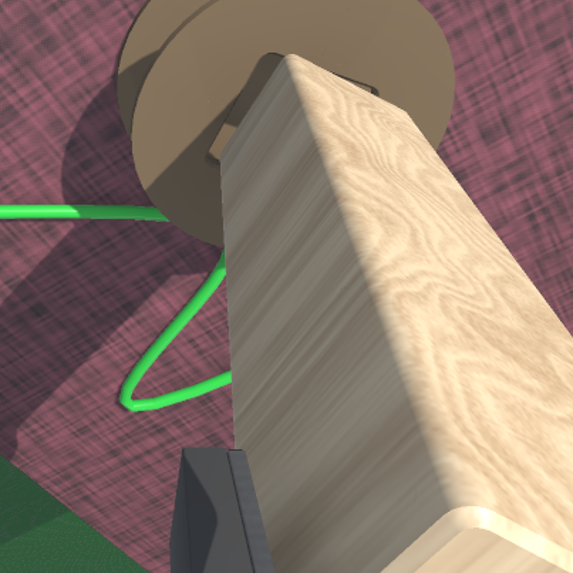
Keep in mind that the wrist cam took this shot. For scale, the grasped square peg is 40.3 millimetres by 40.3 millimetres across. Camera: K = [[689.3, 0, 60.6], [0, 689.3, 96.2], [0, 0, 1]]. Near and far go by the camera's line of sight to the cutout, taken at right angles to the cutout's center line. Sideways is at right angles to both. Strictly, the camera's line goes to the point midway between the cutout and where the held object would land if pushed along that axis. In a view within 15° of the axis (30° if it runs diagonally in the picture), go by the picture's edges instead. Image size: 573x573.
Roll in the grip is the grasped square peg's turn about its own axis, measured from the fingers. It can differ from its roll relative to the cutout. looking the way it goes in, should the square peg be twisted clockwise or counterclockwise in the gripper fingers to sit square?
counterclockwise
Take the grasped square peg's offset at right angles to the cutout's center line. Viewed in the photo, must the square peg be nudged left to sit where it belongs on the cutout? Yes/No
Yes
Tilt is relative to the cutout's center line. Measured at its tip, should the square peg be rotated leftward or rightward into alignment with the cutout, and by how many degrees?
Leftward, 7°
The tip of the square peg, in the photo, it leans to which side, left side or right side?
right
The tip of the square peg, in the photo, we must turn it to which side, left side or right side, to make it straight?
left
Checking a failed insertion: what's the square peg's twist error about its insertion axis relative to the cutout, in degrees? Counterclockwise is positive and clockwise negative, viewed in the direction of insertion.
-4°
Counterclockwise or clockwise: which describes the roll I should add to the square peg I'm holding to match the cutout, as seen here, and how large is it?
Counterclockwise, 4°.
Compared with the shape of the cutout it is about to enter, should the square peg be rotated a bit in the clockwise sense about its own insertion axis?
No
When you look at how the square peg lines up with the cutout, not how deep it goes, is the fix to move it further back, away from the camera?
Yes
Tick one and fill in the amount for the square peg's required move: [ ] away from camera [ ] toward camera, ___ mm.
Away from camera, 2.4 mm
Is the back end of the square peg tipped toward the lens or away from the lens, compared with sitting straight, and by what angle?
Toward the lens, 15°
